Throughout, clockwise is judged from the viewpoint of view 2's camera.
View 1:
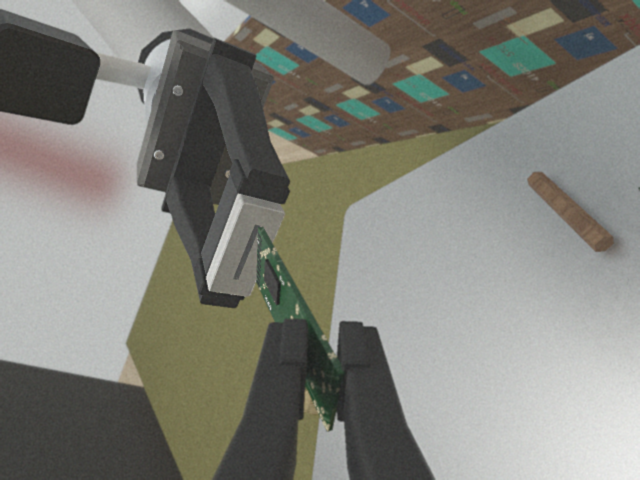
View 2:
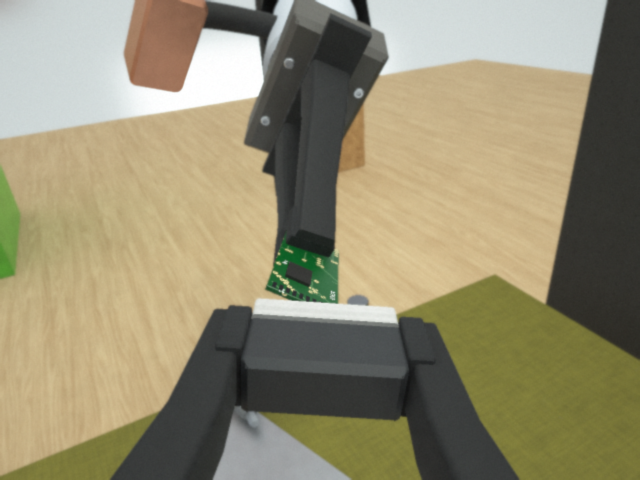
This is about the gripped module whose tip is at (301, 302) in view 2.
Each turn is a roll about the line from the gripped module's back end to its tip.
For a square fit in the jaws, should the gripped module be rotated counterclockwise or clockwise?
clockwise
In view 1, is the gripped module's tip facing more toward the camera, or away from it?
away
